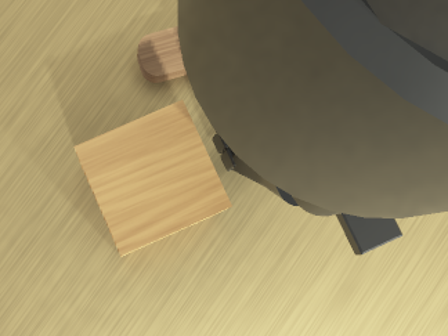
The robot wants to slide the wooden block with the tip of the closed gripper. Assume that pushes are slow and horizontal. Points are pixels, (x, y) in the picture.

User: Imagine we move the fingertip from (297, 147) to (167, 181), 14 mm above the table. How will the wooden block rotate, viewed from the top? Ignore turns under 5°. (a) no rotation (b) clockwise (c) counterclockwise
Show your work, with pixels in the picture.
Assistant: In the picture, it goes mostly left.
The center of mass is at (149, 183).
The push's line passes through the center of mass.
Pushing left, through the center of mass, slides it with almost no turn.
Answer: a
